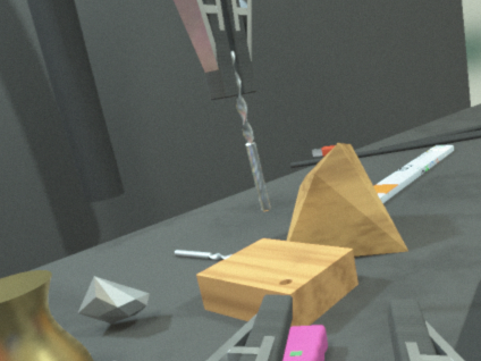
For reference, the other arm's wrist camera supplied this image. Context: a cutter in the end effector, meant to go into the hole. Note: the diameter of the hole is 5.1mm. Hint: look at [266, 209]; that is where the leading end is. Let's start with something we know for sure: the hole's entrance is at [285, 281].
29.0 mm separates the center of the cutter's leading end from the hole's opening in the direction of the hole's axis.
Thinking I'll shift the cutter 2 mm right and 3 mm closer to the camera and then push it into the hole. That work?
Not yet. Tilt the cutter's tail end 2° right and 3° farther from the camera, pivoting on its leading end. Then make that move, and slide it straight in.

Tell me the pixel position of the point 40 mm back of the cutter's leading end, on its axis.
[241, 106]

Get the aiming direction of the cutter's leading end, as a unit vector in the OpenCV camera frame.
[0.19, 0.94, 0.29]

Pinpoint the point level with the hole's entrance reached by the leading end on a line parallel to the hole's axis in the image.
[280, 279]

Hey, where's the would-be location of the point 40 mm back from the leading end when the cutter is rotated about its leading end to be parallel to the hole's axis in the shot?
[245, 105]

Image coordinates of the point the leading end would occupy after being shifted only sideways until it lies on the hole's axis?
[272, 211]
